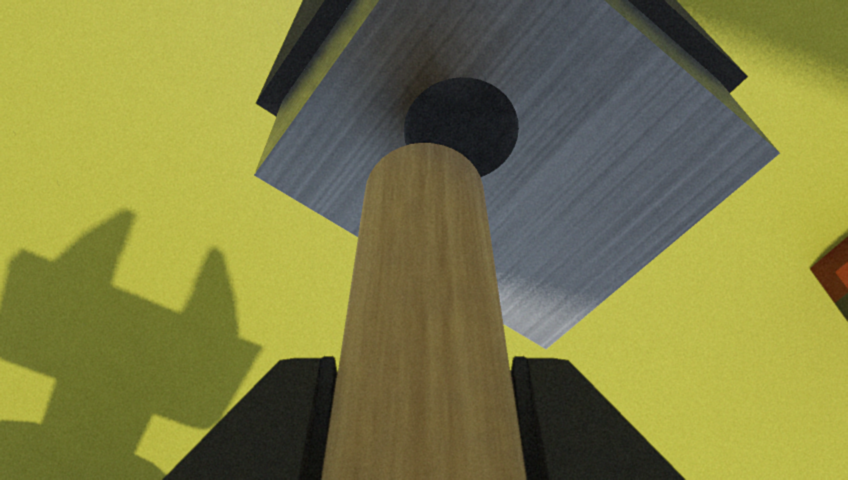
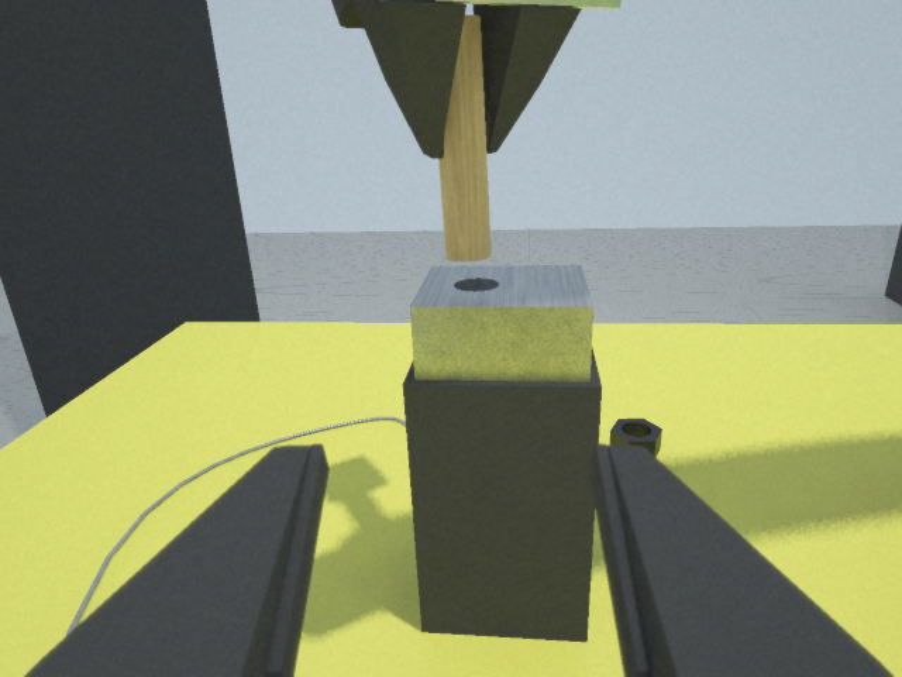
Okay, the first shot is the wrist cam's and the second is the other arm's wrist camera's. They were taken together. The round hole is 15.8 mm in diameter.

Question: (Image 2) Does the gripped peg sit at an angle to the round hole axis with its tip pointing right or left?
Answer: right
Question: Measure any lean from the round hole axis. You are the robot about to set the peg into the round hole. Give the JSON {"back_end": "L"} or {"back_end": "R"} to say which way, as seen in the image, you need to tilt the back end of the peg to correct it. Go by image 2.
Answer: {"back_end": "R"}
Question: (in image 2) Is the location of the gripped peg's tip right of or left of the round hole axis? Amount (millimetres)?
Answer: 2.4 mm left
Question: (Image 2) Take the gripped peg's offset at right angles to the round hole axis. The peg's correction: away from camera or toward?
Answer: Away from the camera.
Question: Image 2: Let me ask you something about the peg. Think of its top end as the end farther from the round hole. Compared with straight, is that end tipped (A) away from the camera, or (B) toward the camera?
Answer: A
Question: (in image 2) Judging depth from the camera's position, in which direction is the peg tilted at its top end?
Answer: Away from the camera's position
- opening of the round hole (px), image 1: (461, 131)
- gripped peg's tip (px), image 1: (424, 197)
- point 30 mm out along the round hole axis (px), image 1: (473, 265)
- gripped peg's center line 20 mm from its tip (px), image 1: (424, 292)
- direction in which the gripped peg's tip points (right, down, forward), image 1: [0.00, -0.54, 0.84]
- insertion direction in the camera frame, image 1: [0.00, -0.58, 0.81]
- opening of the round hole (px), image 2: (476, 284)
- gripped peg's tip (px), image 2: (468, 256)
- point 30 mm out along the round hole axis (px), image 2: (474, 196)
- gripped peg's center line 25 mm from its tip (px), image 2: (464, 179)
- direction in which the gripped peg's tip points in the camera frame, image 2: [0.06, 0.94, 0.33]
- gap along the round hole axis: 11.4 mm
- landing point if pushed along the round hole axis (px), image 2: (469, 289)
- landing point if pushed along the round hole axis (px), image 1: (424, 154)
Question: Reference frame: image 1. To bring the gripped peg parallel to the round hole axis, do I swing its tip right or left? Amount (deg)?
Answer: 0.1 degrees right
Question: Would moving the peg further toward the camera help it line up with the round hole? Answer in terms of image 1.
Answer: Yes
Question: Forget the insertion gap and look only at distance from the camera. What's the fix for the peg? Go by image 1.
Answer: Move it toward the camera.
